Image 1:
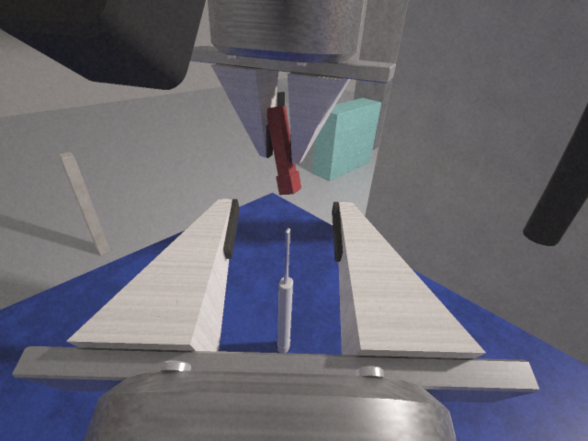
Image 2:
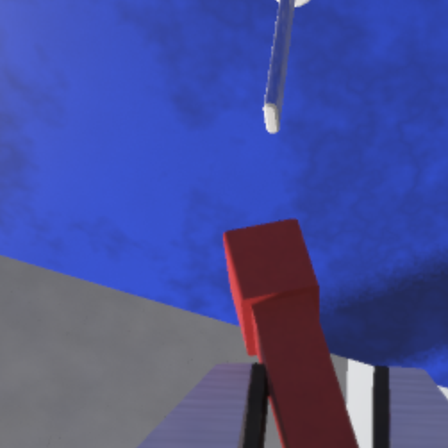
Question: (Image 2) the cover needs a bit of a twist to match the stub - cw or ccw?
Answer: ccw
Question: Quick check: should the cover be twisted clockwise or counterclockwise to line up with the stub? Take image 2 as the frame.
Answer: counterclockwise
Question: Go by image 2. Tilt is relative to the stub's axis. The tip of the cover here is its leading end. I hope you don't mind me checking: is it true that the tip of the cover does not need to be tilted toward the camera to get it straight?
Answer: Yes
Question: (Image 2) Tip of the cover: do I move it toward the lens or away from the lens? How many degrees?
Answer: Away from the lens, 7.2°
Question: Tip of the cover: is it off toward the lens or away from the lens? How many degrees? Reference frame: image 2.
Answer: Toward the lens, 7.2°
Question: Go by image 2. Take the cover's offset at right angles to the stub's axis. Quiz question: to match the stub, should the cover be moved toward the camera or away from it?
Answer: Toward it
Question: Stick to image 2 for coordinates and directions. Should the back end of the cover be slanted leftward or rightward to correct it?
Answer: It should be slanted leftward.
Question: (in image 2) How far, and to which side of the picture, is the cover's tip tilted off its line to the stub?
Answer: 18.4° to the left
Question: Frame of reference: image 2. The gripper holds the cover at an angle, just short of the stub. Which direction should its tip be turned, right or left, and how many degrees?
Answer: Right, 18.4 degrees
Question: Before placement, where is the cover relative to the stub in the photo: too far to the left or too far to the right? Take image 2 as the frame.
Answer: It's too far to the right.
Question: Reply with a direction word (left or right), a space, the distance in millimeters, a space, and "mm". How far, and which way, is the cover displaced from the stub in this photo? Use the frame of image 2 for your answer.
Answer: right 1.2 mm
